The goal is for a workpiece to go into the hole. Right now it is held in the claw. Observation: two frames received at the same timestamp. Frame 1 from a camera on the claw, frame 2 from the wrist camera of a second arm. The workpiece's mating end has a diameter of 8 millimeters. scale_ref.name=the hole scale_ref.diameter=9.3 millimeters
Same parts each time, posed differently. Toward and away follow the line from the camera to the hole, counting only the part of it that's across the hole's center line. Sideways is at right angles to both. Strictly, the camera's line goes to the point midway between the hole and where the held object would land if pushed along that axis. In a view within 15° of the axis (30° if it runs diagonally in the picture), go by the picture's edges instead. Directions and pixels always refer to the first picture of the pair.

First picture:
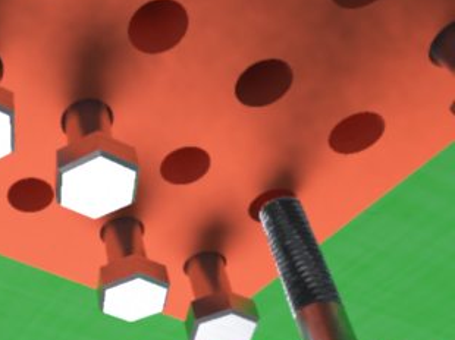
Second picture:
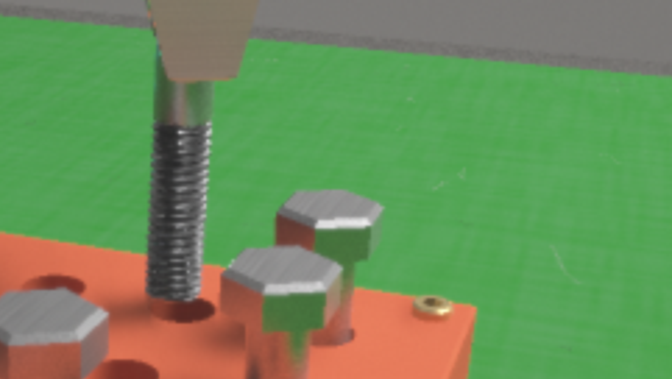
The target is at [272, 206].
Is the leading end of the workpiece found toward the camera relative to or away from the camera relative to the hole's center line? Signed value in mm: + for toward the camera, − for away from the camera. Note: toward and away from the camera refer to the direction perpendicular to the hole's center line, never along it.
1.1
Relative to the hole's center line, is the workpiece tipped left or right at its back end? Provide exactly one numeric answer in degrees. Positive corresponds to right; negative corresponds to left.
-2
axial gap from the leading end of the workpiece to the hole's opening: 2.5 mm

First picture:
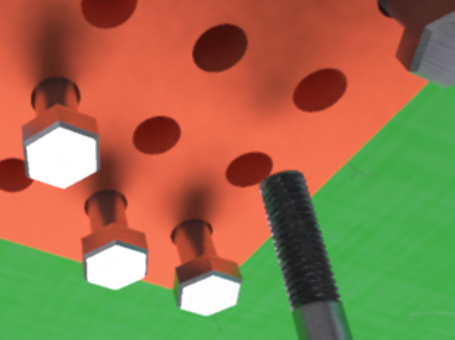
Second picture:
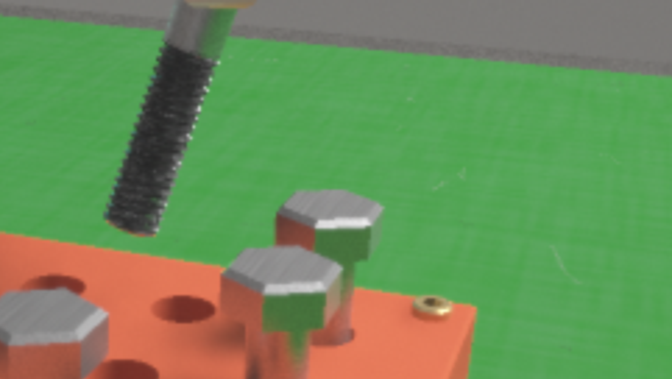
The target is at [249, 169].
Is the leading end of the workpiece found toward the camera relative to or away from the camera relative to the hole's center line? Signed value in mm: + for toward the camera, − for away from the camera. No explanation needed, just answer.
5.9
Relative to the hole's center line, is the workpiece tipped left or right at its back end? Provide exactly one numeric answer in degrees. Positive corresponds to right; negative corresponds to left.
-8
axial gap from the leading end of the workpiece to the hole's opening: 12.2 mm
